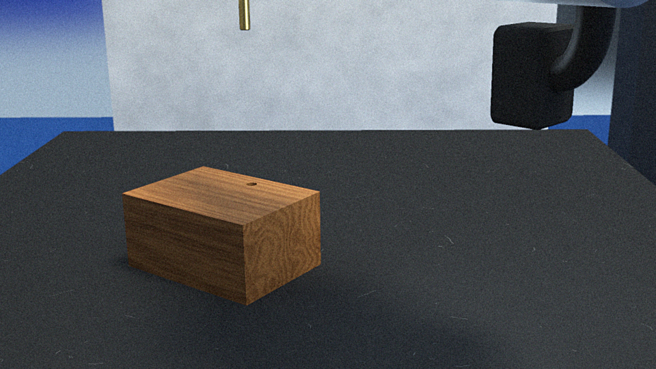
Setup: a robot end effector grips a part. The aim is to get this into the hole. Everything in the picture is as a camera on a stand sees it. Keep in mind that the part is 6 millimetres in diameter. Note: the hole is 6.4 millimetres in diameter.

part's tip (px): (245, 30)
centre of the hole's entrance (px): (251, 184)
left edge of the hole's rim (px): (246, 184)
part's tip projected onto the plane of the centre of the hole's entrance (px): (251, 184)
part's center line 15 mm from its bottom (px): (243, 1)
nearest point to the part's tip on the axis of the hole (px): (245, 30)
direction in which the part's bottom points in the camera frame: [0.01, 0.95, 0.30]
